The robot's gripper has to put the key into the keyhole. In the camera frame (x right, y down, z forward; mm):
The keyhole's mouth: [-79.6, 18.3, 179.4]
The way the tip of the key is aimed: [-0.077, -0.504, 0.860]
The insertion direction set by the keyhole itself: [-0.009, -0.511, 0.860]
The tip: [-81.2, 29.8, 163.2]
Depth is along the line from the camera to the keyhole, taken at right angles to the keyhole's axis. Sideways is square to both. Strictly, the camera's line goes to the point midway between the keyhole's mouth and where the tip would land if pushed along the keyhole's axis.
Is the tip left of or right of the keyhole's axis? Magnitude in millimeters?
left, 0.5 mm

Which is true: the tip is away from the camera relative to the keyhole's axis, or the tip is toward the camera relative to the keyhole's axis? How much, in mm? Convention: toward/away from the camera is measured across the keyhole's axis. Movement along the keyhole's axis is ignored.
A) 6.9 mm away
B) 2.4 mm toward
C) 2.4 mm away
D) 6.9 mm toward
C

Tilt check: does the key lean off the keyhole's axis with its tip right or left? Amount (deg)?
left, 3°

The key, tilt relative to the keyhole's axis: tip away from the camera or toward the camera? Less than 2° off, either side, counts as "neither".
away
